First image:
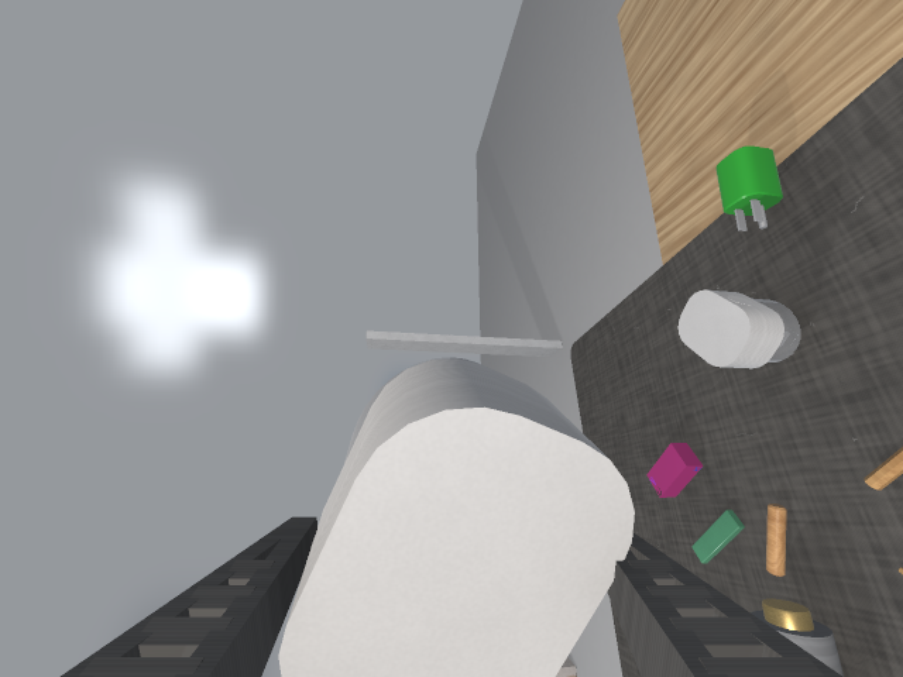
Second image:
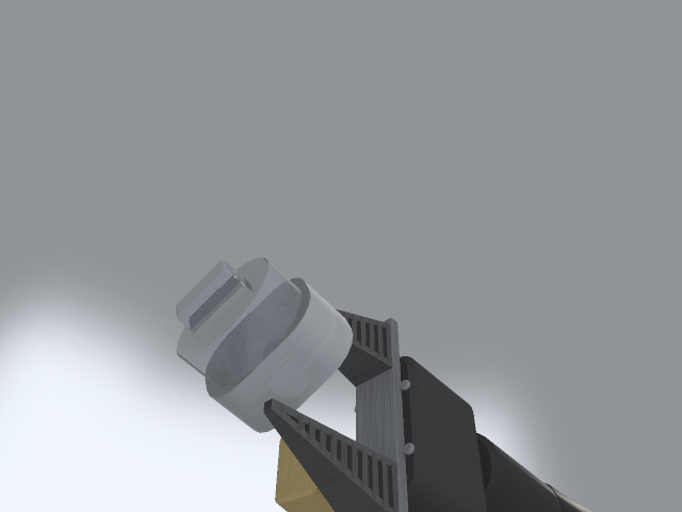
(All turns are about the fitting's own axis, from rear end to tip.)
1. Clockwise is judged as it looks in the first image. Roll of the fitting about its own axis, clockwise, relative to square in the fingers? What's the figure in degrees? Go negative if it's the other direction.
+26
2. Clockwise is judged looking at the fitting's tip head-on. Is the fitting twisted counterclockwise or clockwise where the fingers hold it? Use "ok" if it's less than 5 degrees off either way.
counterclockwise
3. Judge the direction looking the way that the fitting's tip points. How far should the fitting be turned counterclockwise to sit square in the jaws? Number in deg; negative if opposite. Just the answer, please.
+26
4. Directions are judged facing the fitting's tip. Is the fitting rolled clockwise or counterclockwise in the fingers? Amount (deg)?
26 degrees counterclockwise
